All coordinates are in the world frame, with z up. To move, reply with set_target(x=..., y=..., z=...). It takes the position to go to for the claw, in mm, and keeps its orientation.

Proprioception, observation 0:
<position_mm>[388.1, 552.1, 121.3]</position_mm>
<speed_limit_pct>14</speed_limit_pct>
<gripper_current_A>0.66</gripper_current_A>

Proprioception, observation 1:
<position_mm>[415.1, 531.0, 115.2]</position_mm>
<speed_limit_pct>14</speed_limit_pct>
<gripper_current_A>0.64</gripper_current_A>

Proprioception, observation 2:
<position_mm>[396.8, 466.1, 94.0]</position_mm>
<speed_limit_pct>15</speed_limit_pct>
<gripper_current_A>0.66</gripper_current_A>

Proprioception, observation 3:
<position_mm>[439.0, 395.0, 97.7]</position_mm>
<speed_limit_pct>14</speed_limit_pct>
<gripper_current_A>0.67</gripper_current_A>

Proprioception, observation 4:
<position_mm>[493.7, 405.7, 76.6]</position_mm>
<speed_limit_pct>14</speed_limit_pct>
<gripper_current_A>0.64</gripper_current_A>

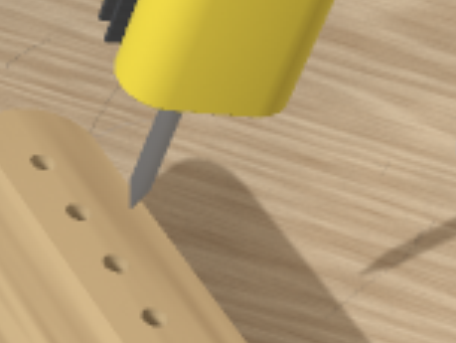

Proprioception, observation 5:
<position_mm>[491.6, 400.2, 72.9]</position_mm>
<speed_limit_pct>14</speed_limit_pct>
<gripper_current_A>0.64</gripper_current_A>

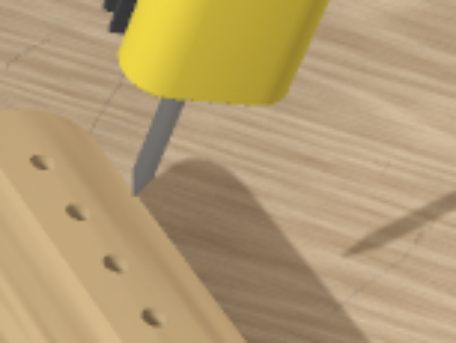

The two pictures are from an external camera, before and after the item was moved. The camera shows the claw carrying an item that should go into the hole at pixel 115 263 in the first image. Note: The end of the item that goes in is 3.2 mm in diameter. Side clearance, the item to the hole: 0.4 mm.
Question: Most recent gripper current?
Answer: 0.64 A
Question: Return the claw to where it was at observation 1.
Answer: set_target(x=415.1, y=531.0, z=115.2)
